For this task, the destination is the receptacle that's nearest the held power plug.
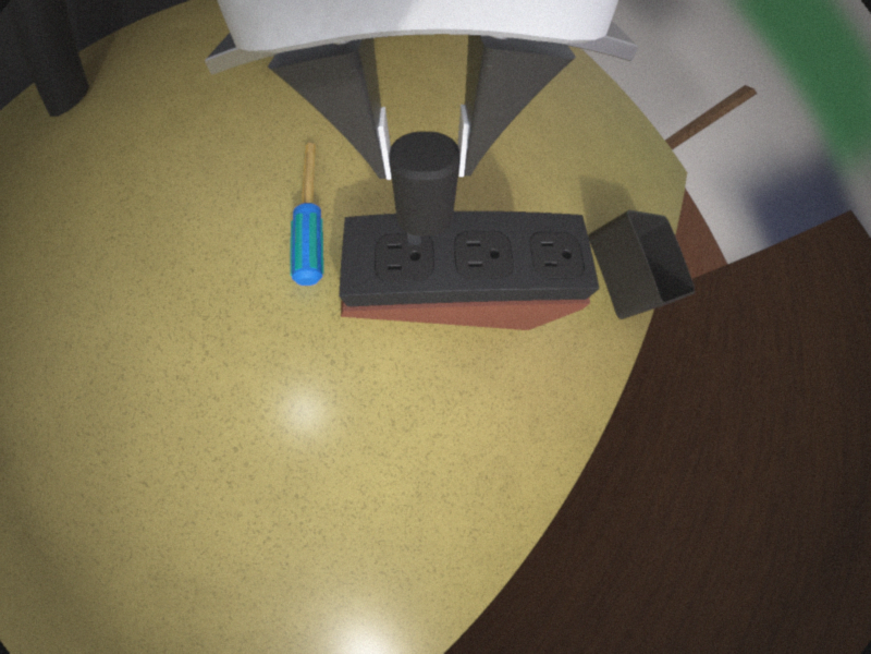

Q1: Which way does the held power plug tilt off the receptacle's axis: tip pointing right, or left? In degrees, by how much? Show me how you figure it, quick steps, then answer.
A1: Tip at (424, 232)
50 mm back along its center line: (424, 163)
If it were straight, that would be at (421, 166)
The difference has a component of 3.2 px right
At about 2.68 px/mm, that's 3.2 / 2.68 = 1.2 mm
Its rear end leans asin(1.2 / 50) = 1° that way, so its tip points left
Answer: Left, 1°
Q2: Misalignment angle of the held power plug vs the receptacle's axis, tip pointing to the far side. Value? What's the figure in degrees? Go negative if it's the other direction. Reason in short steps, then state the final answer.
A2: If it were straight, the held power plug would be seen about 31° from end-on
It's seen about 32° from end-on
Its rear end leans 32 - 31 = 1° to the far side, so its tip points to the near side
Answer: -1
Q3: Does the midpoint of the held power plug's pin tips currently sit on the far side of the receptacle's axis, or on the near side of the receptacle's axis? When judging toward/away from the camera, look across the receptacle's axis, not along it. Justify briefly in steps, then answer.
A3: Tip at (424, 232), receptacle at (404, 256)
Gap along the axis ≈ 15.2 mm
Pushed straight in, it lands at (425, 246)
Its miss has a component of 7.1 px to the far side
Scale that way ≈ 1.63 px/mm
Offset = 7.1 / 1.63 = 4.4 mm
Answer: Far side
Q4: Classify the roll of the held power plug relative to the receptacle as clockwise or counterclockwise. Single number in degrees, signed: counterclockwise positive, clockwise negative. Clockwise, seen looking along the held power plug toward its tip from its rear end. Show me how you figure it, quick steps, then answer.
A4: Across its tip, its midline runs from (408, 233) to (441, 232)
Matched to the receptacle, that would run from (408, 233) to (441, 232)
So it's rolled about 0°
Answer: 0
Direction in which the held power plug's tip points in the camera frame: [-0.03, 0.28, 0.96]
